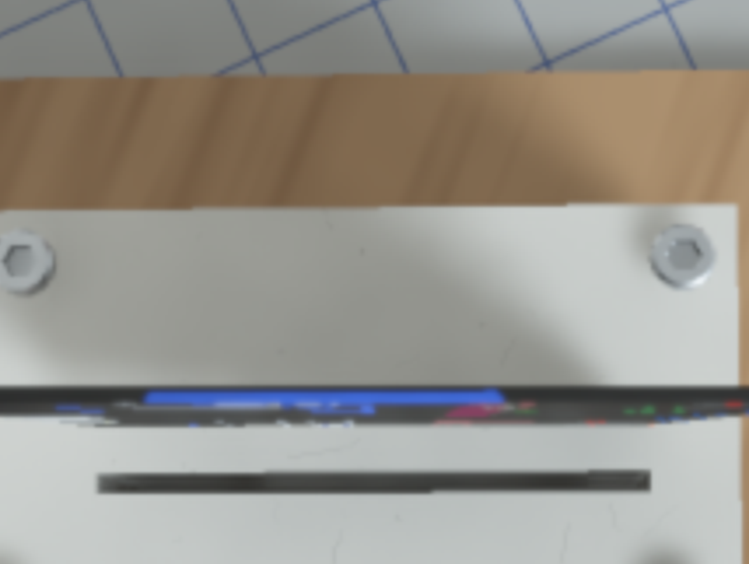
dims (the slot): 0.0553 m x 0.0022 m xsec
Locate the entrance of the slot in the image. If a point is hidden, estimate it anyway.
(372, 482)
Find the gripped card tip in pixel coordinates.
(373, 421)
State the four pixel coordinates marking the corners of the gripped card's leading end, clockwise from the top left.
(112, 417), (631, 416), (631, 425), (112, 426)
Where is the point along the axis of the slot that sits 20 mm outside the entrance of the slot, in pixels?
(356, 464)
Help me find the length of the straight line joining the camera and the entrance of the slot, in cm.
18.6 cm
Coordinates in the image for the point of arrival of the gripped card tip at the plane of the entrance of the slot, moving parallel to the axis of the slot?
(374, 423)
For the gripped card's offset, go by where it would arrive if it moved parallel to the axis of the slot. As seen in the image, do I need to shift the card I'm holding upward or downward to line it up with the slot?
downward
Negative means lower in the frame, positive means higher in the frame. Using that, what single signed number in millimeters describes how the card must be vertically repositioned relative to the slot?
-5.9 mm
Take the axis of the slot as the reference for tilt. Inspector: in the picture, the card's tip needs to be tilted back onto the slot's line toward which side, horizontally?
Right
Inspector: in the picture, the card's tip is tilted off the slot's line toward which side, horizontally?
Left
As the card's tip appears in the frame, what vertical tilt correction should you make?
Tip tilted down
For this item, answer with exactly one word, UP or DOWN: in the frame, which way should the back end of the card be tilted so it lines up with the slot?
UP
